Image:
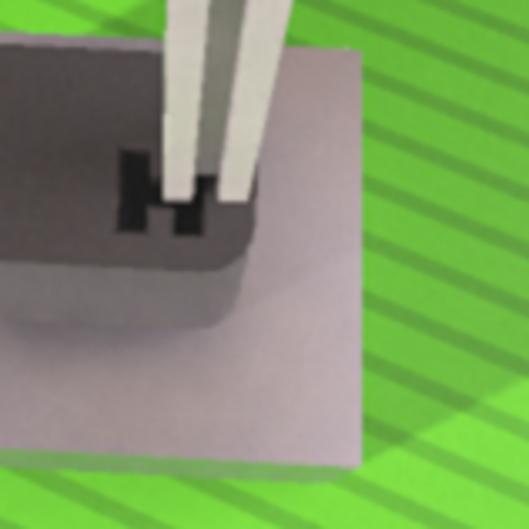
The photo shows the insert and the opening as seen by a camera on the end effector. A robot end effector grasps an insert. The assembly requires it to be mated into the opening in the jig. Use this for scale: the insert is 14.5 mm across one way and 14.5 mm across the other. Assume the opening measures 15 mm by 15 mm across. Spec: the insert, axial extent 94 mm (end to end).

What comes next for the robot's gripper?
Tilt the insert's upper end 2° closer to the camera, pivoting on its bottom. Twist it 3° clockwise, as seen from its upper end. Shift the insert 7.5 mm left and 5.5 mm closer to the camera. Then guide it straight in.
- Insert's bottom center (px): (205, 160)
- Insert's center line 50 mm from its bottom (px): (218, 44)
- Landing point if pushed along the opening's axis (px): (205, 161)
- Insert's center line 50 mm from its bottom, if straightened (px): (214, 56)
